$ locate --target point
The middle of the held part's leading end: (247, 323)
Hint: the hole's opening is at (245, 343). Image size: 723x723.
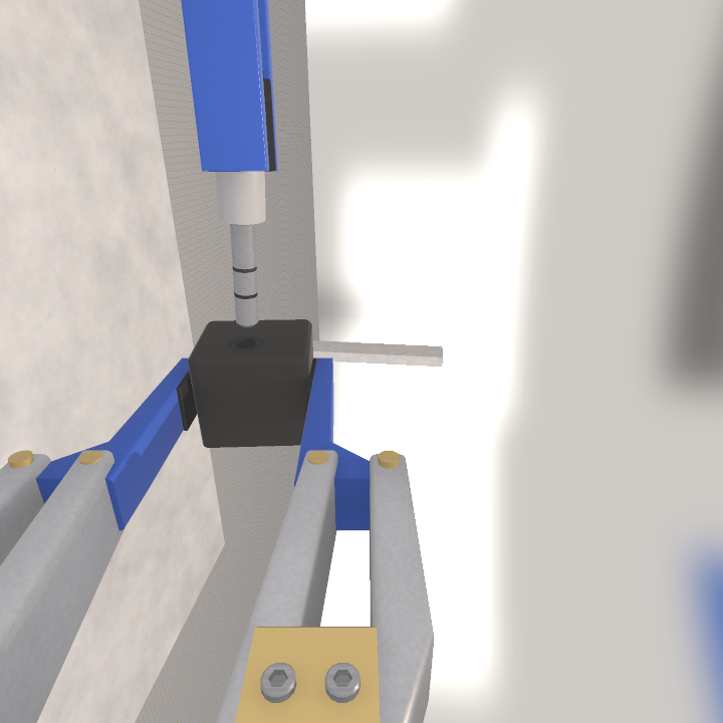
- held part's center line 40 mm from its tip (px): (240, 177)
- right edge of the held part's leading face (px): (255, 323)
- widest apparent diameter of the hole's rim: 22 px
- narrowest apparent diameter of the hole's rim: 9 px
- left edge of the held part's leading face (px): (239, 324)
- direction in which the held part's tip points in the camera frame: [-0.07, 0.86, 0.51]
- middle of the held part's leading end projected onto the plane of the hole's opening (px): (250, 351)
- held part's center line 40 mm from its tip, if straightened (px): (230, 176)
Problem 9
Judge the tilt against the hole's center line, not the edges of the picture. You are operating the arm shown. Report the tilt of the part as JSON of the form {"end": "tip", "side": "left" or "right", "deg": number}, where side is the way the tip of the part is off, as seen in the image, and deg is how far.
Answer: {"end": "tip", "side": "left", "deg": 3}
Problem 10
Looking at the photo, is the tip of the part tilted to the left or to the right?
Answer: To the left.
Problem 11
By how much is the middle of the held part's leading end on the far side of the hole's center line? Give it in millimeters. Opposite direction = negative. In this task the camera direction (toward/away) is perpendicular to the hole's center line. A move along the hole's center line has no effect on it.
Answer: -5
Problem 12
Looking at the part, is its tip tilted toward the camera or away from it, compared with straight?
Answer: away
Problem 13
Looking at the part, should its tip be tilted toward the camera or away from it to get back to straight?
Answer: toward
